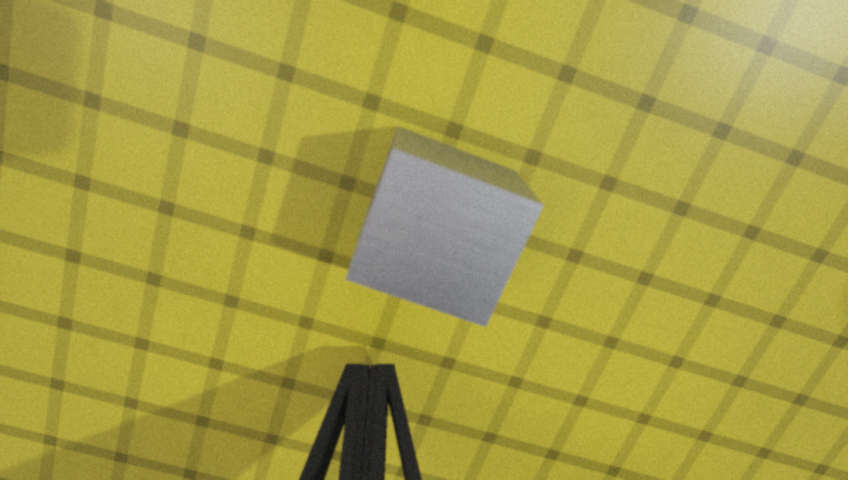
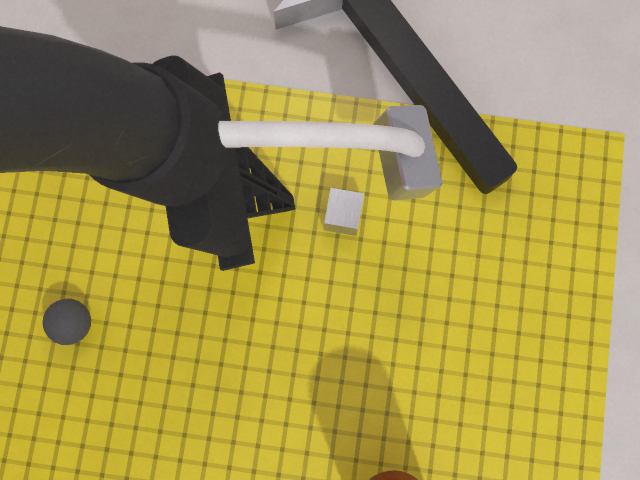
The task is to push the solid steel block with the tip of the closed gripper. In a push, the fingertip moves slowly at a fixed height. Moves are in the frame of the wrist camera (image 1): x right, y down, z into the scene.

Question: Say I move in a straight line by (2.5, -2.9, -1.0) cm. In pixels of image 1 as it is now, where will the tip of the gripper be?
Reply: (488, 244)

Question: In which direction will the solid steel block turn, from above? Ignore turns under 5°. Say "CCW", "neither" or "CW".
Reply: CCW

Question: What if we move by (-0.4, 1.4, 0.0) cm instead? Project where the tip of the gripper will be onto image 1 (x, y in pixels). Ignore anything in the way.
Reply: (354, 436)

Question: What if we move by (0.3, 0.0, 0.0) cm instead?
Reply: (384, 373)
